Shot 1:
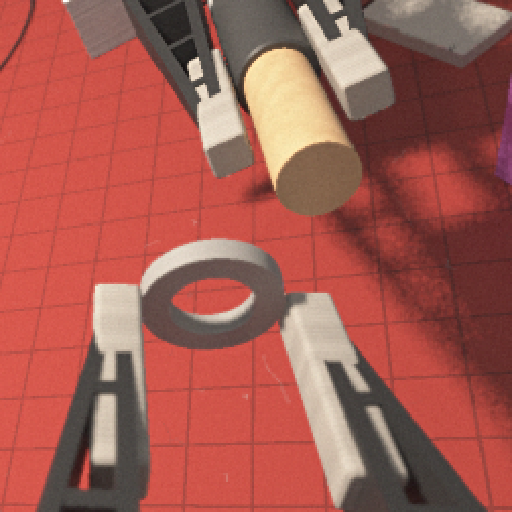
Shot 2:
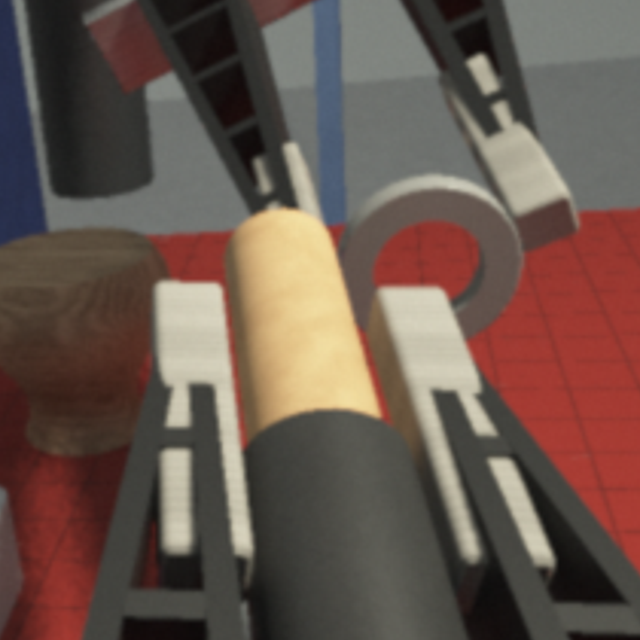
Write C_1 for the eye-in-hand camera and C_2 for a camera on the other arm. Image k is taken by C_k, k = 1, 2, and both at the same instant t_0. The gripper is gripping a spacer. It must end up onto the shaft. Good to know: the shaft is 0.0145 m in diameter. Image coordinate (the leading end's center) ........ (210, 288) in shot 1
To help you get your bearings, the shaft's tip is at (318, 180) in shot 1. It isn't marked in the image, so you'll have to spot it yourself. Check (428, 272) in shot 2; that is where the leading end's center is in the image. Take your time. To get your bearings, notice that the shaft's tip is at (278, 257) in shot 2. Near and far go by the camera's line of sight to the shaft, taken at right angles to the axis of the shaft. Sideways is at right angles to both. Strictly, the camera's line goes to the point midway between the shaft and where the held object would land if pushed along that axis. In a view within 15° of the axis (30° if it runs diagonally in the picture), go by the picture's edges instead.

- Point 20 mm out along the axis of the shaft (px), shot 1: (345, 245)
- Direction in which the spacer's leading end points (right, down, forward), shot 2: [-0.14, 0.48, -0.87]
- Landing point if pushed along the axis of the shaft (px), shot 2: (442, 305)
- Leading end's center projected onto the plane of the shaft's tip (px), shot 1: (205, 260)

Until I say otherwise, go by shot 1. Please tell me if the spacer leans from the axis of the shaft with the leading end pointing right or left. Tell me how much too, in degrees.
Right, 4.2°

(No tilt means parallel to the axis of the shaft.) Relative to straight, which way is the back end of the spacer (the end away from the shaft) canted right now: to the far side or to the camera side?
Far side

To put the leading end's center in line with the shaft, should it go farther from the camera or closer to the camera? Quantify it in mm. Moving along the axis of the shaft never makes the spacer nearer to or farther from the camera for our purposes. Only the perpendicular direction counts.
Closer, 9.5 mm
